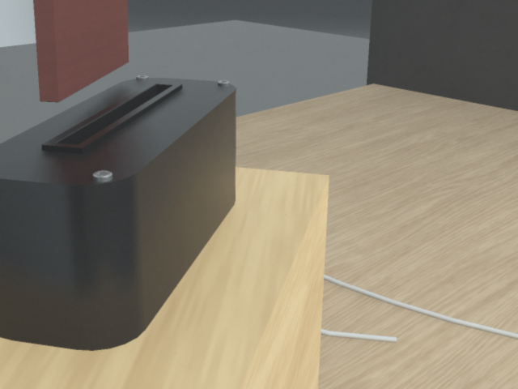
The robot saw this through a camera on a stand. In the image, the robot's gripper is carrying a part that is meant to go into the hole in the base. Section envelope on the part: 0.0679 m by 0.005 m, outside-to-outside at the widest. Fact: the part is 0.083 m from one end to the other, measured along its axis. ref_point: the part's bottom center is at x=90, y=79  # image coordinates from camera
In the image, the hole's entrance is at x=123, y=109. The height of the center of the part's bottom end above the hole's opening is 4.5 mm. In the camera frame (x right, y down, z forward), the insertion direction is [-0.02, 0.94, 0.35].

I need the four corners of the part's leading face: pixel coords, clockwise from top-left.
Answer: x=39, y=101, x=114, y=61, x=128, y=62, x=58, y=102
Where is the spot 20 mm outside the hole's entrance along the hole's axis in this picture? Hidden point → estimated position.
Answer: x=119, y=36
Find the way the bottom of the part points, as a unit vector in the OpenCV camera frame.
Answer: [-0.03, 0.95, 0.33]
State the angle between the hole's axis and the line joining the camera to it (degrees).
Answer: 76
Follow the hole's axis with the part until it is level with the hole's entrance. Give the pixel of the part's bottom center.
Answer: x=91, y=93
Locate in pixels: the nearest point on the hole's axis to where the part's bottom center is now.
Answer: x=122, y=93
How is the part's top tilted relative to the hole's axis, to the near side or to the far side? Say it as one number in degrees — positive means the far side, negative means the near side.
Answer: 1
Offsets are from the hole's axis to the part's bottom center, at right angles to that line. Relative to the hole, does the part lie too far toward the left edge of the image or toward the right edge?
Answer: It lies too far toward the left edge.
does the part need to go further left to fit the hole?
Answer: no
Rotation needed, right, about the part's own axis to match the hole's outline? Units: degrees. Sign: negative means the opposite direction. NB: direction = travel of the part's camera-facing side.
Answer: -7
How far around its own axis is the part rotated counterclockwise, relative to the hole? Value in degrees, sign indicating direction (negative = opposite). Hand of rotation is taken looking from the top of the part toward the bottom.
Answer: 7
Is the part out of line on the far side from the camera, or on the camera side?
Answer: On the far side from the camera, 21 mm.
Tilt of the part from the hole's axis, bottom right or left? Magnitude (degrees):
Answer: 1 degree left
